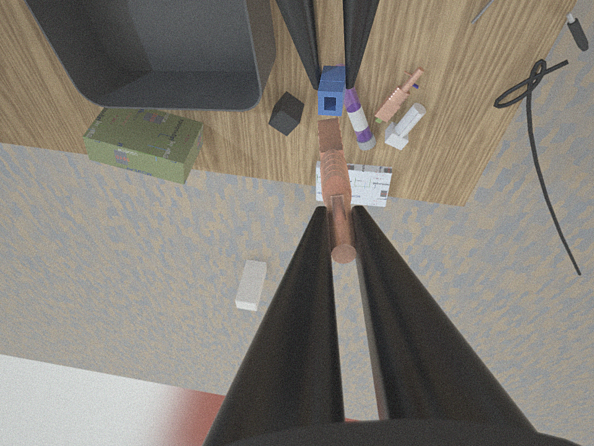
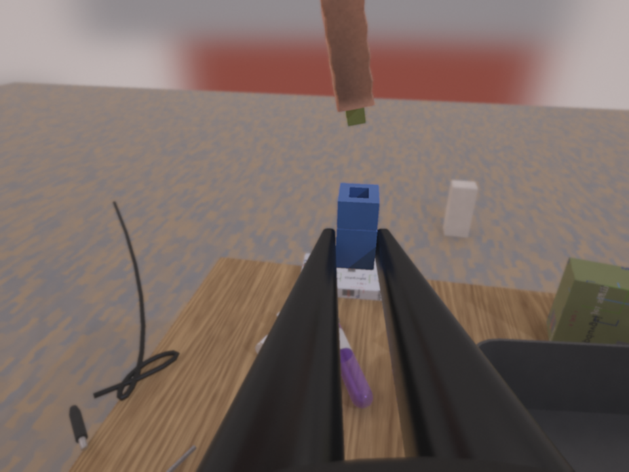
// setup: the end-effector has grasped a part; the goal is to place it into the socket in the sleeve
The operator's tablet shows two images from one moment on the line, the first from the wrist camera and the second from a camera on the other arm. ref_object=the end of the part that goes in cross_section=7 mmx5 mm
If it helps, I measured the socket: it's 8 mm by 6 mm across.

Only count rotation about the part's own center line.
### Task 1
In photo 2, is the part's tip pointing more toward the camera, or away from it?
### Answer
Away

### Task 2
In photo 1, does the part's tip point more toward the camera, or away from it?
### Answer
Away

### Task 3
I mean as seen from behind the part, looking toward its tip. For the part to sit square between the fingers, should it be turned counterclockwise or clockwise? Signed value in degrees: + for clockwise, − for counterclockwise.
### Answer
+8
